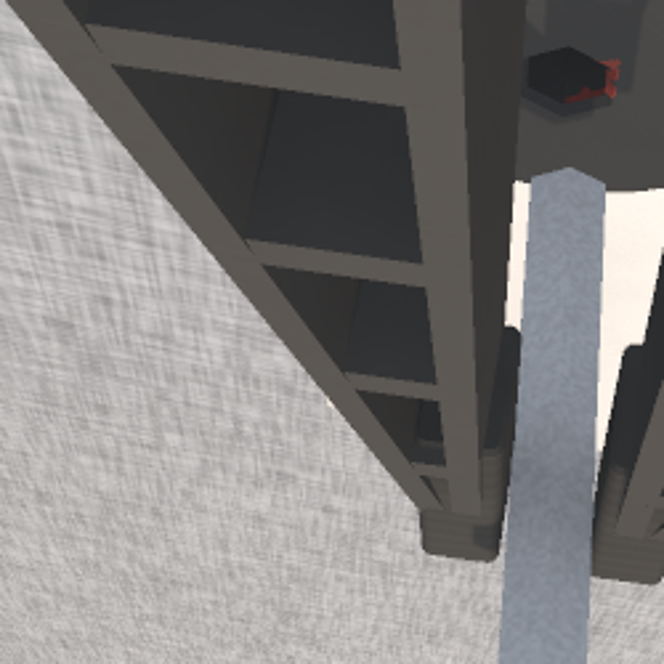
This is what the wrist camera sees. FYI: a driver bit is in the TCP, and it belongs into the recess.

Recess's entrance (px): x=565, y=82
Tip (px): x=567, y=190
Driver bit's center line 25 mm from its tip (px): x=556, y=387
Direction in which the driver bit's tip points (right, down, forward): [0.03, -0.88, 0.47]
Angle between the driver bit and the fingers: 84 deg
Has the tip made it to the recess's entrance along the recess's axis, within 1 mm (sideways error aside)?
No
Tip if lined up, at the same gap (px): x=556, y=164
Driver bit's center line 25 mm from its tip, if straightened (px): x=546, y=392
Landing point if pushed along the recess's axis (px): x=575, y=109
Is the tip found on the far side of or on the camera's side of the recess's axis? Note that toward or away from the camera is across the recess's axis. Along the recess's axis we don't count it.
Far side
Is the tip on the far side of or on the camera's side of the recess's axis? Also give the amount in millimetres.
4.5 mm to the far side
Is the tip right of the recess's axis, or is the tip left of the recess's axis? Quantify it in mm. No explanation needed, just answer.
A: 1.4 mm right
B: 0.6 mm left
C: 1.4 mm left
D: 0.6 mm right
A
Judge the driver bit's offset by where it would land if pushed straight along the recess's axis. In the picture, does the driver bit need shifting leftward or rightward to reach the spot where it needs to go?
It needs shifting leftward.
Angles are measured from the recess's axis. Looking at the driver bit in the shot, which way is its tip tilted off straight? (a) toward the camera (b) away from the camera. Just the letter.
b
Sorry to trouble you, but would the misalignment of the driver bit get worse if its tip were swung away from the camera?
Yes
